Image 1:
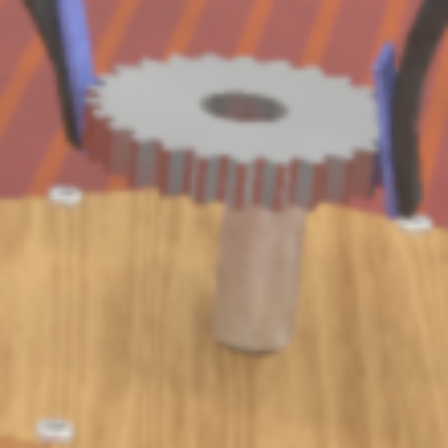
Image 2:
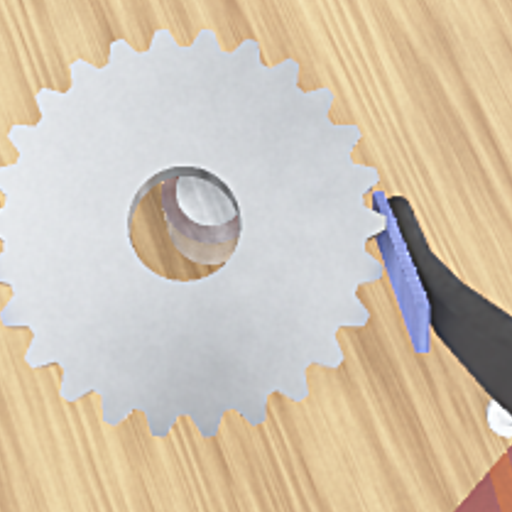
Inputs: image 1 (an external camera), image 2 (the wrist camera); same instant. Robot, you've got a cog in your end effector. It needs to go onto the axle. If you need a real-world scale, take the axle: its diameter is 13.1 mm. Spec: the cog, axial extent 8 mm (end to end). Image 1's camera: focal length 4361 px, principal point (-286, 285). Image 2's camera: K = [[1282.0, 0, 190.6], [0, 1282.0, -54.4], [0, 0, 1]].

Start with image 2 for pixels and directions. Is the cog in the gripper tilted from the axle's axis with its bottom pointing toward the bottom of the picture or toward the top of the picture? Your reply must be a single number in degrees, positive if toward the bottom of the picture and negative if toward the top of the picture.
0
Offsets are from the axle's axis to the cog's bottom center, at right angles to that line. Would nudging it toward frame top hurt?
No
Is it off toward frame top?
No
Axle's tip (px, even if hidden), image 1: (271, 150)
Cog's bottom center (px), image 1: (239, 154)
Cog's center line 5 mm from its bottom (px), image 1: (242, 124)
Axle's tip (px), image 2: (211, 190)
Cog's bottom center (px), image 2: (185, 230)
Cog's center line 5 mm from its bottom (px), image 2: (184, 225)
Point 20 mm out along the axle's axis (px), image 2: (212, 163)
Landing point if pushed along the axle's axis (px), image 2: (185, 230)
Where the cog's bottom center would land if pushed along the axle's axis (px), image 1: (239, 155)
